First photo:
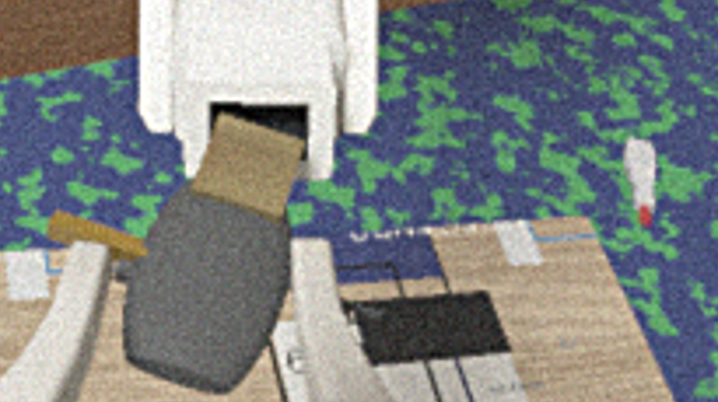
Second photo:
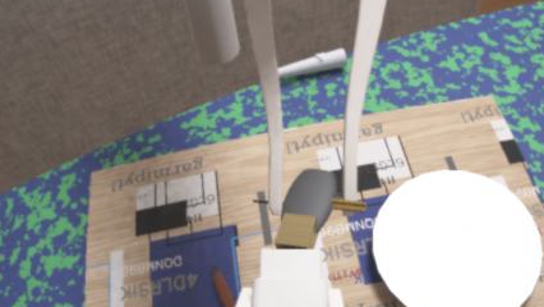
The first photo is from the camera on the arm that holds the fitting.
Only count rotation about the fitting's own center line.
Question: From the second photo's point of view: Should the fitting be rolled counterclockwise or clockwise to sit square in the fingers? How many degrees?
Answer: Clockwise, 10 degrees
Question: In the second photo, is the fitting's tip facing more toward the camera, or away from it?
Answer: Toward
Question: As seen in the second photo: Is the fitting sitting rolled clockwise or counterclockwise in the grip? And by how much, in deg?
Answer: Counterclockwise, 10 degrees
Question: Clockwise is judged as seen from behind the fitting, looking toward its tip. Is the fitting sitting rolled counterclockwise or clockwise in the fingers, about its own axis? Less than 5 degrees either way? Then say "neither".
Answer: Clockwise
